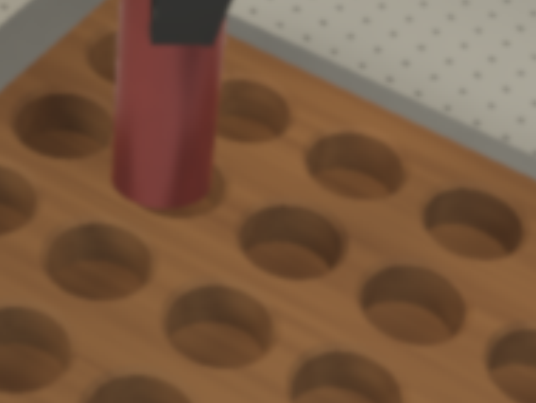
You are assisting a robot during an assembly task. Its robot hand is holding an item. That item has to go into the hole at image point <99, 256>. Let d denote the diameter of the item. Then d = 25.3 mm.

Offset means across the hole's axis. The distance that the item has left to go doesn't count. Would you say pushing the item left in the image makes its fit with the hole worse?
No

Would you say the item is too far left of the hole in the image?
No

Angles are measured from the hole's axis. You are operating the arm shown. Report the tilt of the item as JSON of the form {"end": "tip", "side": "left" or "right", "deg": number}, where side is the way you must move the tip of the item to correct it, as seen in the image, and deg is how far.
{"end": "tip", "side": "left", "deg": 2.0}

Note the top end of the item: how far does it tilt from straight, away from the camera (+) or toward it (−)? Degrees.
10.6°
